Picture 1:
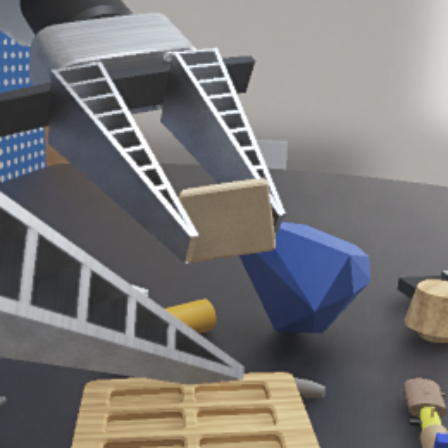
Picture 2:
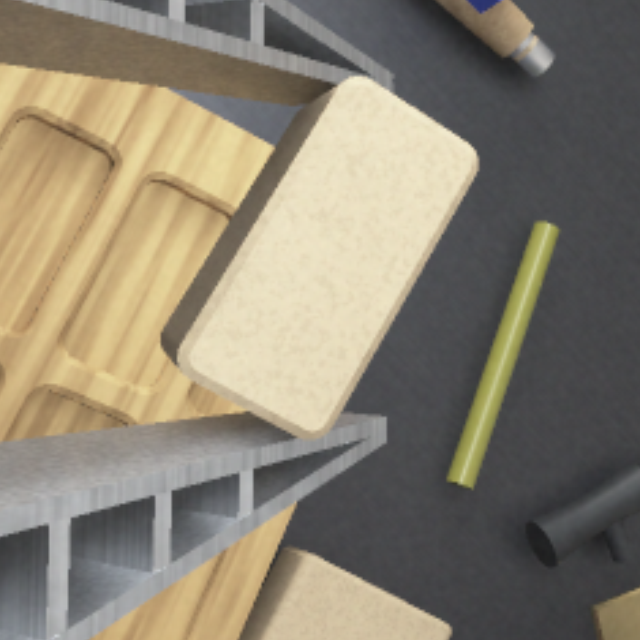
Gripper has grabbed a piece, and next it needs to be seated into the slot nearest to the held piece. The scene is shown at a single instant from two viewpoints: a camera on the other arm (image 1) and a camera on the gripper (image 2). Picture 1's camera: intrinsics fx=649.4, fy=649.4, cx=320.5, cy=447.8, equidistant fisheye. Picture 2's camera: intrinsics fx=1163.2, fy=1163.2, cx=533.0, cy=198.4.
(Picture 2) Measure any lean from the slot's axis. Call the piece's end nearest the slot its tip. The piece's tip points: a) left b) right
b
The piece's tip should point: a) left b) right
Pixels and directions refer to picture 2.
a
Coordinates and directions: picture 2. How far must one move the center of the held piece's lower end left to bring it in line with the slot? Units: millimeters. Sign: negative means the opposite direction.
1
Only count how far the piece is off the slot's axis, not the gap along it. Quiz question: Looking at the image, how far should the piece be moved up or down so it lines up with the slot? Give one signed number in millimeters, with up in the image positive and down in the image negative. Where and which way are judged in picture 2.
+3 mm
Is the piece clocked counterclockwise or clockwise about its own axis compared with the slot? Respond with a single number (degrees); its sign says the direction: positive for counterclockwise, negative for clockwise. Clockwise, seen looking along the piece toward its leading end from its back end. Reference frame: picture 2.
-4
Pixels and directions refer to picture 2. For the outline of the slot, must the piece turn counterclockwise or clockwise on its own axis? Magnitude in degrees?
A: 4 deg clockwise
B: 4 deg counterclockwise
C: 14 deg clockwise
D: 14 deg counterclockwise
B
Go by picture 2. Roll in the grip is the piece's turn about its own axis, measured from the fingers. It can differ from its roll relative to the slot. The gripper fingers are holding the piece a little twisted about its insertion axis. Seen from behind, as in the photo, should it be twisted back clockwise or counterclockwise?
Counterclockwise
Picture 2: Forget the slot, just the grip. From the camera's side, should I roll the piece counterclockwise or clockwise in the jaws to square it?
counterclockwise
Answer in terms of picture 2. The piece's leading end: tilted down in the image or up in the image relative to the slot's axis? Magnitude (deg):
Up, 7 deg
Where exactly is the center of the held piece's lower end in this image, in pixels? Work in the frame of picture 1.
[232, 252]
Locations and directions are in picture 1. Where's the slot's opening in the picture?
[235, 416]
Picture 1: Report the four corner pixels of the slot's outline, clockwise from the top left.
[196, 408], [271, 404], [277, 424], [197, 428]
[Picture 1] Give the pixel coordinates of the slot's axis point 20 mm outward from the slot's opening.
[236, 370]
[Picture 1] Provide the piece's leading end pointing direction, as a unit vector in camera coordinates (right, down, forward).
[0.09, 0.86, 0.51]
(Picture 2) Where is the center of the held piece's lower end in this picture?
[291, 255]
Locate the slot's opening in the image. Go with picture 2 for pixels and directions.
[154, 281]
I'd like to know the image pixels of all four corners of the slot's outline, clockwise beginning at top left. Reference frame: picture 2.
[153, 172], [241, 217], [155, 393], [58, 351]
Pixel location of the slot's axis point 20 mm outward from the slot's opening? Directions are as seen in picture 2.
[182, 268]
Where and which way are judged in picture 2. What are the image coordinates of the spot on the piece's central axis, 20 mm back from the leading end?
[328, 255]
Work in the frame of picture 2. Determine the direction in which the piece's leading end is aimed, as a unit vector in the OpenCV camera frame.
[-0.36, 0.04, 0.93]
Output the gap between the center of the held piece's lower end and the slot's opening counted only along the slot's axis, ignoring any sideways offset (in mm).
68 mm
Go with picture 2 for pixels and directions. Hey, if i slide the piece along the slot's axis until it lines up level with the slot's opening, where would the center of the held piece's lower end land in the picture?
[159, 301]
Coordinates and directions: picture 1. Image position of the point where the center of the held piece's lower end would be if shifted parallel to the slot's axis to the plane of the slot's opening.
[230, 419]
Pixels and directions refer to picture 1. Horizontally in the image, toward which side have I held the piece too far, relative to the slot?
The left.
